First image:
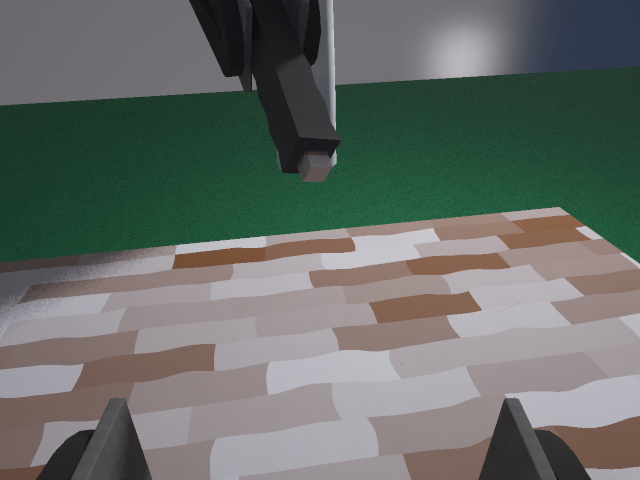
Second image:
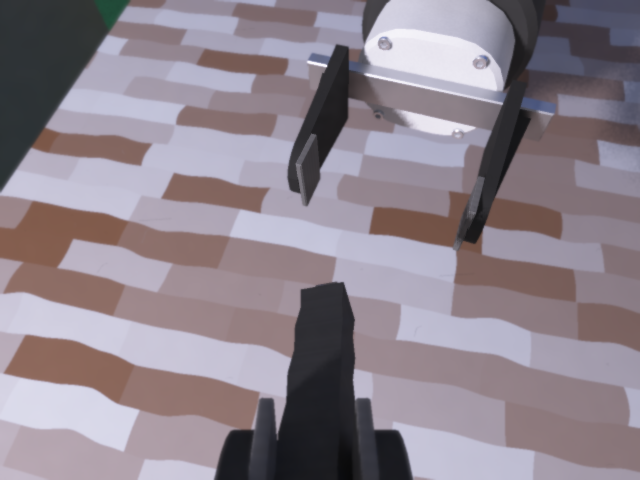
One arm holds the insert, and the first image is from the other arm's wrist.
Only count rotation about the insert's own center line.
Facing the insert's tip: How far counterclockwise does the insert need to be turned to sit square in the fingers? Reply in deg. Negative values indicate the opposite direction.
15
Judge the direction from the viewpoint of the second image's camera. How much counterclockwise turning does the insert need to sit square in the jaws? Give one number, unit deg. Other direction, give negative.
-15
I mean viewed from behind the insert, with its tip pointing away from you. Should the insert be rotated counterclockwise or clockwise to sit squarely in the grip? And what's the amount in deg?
15° clockwise
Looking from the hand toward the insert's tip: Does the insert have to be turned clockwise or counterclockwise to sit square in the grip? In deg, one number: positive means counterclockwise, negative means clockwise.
-15
